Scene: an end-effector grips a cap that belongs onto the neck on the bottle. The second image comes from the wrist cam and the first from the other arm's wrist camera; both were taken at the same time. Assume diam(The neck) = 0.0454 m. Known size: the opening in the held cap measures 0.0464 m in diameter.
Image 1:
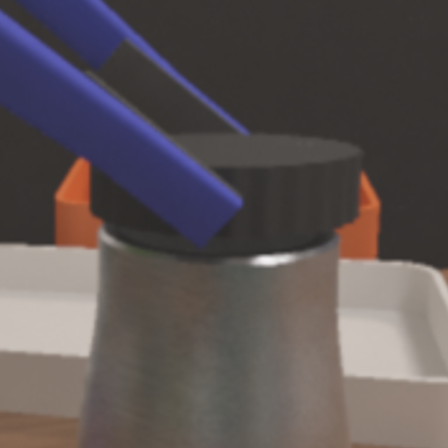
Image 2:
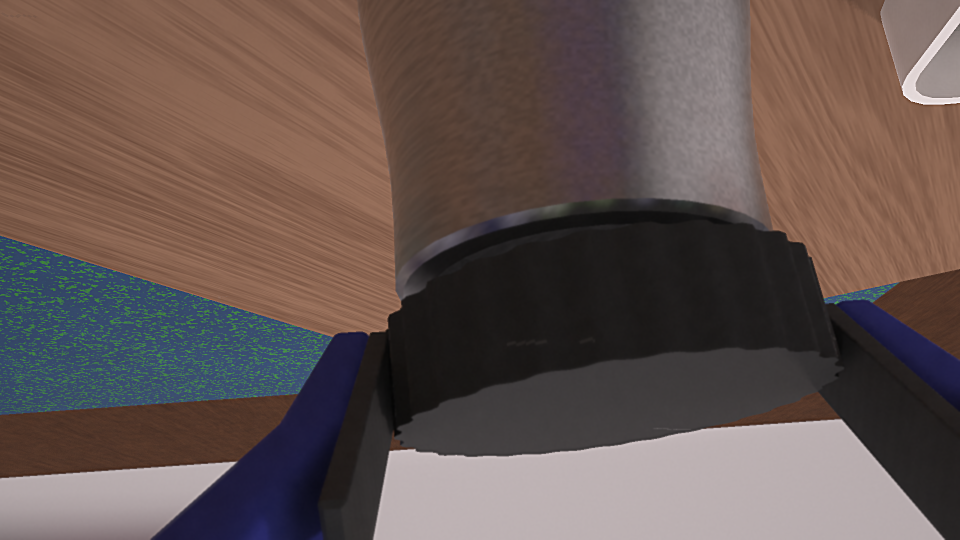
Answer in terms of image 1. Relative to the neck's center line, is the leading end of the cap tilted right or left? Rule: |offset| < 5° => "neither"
neither

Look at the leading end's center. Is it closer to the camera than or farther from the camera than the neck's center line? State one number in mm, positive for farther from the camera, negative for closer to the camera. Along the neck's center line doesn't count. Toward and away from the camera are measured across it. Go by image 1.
1

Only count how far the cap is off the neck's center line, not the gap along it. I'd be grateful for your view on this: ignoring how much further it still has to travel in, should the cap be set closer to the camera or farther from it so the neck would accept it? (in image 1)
closer

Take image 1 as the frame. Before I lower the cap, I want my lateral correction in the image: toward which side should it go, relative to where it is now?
The left.

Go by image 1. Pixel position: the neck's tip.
(216, 227)

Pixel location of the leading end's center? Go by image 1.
(220, 212)

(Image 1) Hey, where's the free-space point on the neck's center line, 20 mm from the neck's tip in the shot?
(218, 127)

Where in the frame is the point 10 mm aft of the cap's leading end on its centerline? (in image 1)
(221, 161)

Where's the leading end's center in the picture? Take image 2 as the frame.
(594, 311)

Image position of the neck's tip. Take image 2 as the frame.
(582, 287)

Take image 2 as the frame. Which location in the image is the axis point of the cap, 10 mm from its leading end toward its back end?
(609, 391)

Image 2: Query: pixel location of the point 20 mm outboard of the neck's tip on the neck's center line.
(602, 453)

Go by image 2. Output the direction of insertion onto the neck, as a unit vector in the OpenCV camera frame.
[-0.07, -0.93, 0.36]

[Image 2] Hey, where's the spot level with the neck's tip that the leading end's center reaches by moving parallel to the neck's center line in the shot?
(591, 288)

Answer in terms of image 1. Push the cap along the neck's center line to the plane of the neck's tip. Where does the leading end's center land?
(219, 226)
